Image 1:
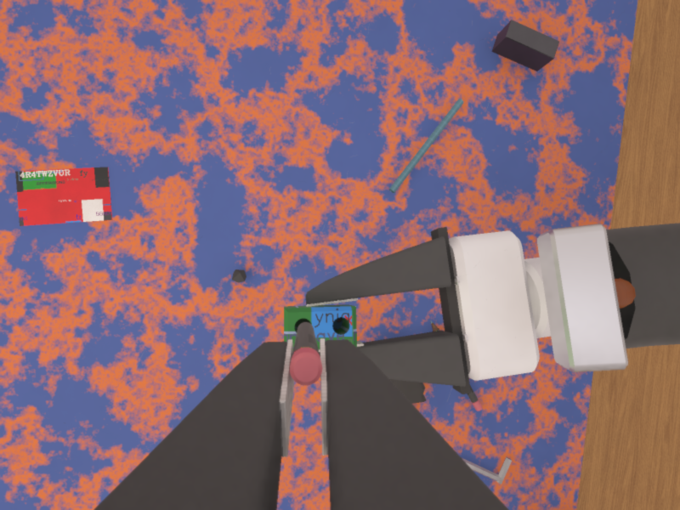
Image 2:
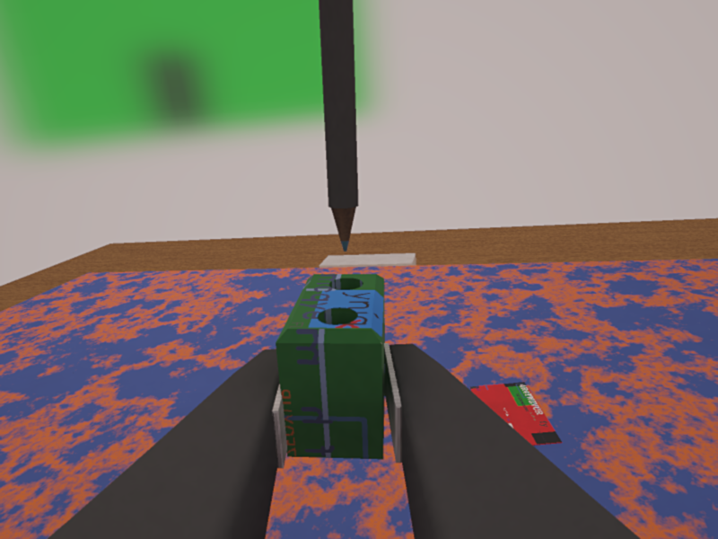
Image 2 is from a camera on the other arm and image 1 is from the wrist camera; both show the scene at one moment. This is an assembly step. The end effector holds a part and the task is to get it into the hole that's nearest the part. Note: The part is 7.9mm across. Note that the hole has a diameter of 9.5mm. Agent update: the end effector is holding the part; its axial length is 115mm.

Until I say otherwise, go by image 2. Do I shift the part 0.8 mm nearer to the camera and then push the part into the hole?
No. That move goes the wrong way. Tilt the part's rear end 2.6° nearer to the camera, pivoting on its leading end. Move the part 0.8 mm further from the camera. Then push it straight in.
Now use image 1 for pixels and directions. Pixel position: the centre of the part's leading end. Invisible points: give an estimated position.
(305, 328)
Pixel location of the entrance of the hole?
(303, 327)
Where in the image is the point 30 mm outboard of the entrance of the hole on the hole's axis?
(305, 332)
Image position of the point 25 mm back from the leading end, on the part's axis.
(305, 332)
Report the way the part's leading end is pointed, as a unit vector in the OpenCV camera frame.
[-0.08, 0.09, 0.99]
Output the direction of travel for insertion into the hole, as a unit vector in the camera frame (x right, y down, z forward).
[-0.13, 0.09, 0.99]
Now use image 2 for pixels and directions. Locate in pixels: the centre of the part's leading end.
(345, 251)
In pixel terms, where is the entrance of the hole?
(346, 283)
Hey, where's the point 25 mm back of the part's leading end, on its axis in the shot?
(341, 154)
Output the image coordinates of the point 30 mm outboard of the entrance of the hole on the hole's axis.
(341, 173)
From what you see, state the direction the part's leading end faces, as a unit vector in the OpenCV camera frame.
[0.03, 0.96, 0.29]
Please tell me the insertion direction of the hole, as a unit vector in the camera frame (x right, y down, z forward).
[0.03, 0.94, 0.33]
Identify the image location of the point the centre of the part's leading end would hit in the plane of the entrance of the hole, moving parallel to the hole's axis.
(346, 284)
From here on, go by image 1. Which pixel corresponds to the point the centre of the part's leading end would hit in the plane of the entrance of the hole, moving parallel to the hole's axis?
(304, 326)
